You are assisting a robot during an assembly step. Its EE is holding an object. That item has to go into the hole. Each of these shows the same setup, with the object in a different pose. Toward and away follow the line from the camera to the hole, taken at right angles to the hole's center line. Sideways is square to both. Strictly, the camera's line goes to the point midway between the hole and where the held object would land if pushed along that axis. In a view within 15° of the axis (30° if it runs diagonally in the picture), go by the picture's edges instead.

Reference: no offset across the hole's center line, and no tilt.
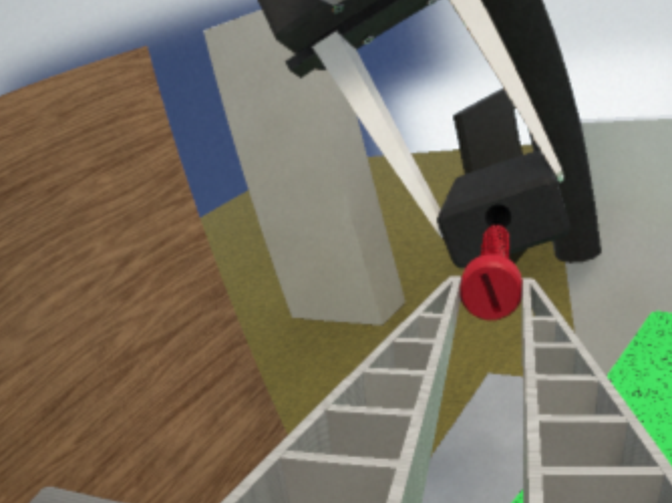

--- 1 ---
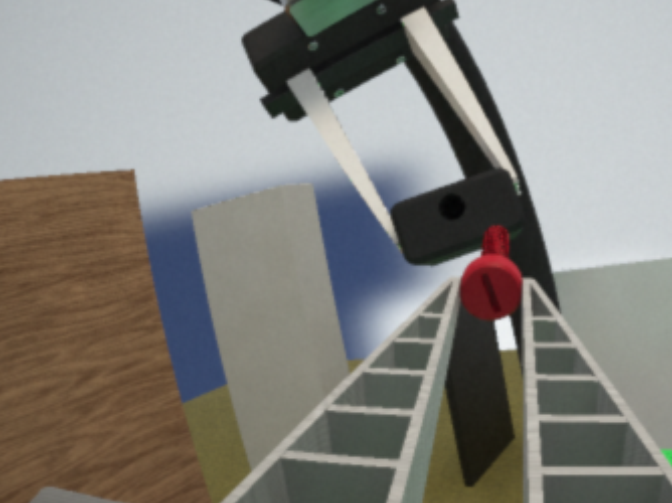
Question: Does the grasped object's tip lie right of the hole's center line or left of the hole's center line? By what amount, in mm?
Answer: 15 mm right

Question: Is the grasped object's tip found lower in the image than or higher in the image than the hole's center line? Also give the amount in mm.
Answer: 11 mm lower

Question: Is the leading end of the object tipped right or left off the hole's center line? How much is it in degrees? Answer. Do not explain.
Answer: 2° right

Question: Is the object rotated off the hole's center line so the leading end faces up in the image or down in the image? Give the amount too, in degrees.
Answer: 20° up
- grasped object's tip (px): [496, 237]
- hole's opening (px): [452, 206]

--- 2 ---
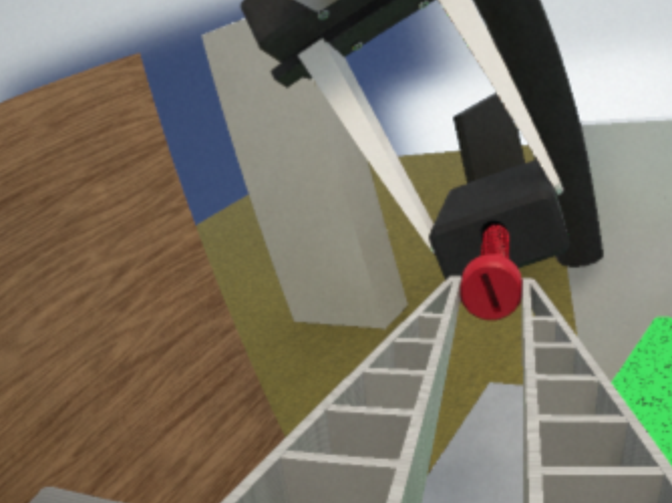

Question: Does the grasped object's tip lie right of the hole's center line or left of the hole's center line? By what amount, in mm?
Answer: 1 mm right

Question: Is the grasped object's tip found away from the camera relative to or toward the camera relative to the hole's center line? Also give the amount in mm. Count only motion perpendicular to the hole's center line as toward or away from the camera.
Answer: 2 mm toward

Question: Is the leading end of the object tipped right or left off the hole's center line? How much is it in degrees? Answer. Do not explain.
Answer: 0°

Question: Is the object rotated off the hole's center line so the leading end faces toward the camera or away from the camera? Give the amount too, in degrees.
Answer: 0°
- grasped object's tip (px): [496, 237]
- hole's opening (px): [493, 233]

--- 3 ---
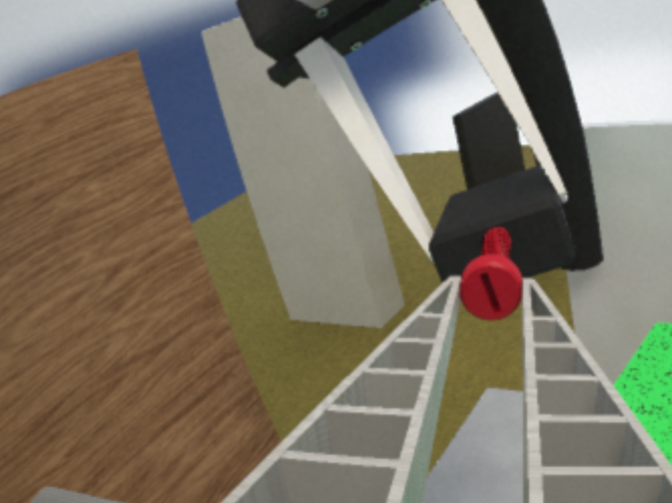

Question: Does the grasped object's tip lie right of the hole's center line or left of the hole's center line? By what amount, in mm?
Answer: 0 mm

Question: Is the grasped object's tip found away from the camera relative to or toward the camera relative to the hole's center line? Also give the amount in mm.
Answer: 3 mm toward

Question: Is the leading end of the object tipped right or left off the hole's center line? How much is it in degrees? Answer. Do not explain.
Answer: 0°

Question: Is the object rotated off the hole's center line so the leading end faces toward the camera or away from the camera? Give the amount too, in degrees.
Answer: 1° away
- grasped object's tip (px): [497, 238]
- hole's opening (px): [496, 244]

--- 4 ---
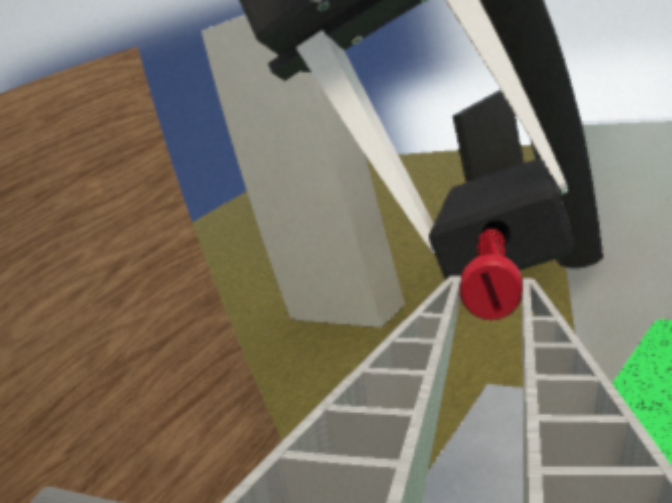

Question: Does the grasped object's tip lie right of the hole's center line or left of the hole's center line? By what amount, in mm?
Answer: 1 mm left

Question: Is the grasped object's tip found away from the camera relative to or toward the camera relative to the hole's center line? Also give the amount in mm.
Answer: 1 mm away

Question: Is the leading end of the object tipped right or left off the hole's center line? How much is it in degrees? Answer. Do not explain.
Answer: 2° left

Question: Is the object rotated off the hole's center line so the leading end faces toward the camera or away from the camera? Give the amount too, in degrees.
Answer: 2° away
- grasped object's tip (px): [491, 241]
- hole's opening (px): [496, 234]

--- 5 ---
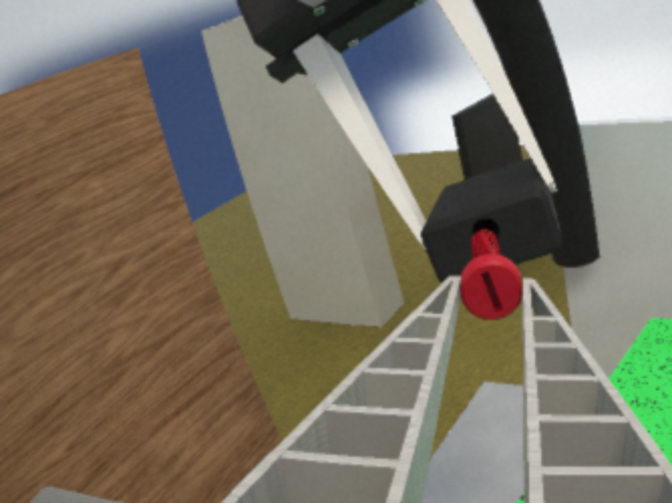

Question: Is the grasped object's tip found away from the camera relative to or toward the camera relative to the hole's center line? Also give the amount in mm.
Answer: 0 mm

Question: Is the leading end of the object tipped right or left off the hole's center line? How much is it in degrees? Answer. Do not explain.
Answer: 5° left

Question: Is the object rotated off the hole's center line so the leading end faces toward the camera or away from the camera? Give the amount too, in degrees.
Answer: 3° away
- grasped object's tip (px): [484, 242]
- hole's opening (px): [485, 231]

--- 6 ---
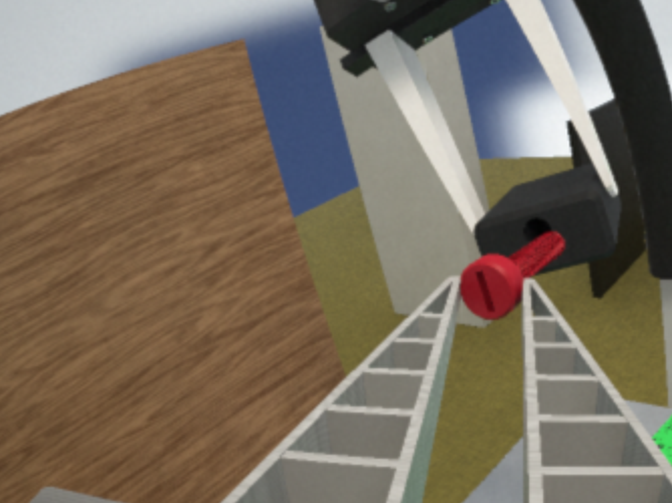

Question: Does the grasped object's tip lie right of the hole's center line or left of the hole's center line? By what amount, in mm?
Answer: 6 mm right

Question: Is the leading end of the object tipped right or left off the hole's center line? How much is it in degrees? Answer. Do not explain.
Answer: 12° right
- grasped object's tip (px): [553, 243]
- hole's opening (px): [537, 231]

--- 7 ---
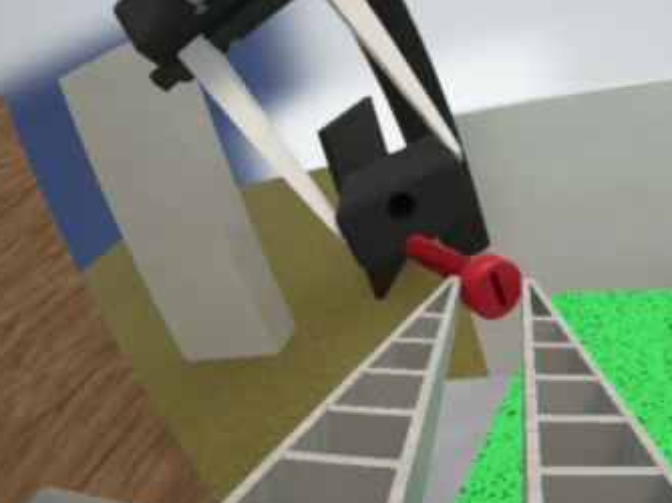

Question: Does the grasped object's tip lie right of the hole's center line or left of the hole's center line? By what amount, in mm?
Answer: 3 mm right

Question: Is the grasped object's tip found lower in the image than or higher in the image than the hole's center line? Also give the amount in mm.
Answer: 10 mm lower

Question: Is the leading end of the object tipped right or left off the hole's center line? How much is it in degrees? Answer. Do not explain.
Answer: 21° left

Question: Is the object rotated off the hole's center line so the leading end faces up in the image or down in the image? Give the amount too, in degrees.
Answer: 1° down
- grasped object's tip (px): [416, 247]
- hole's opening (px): [402, 207]
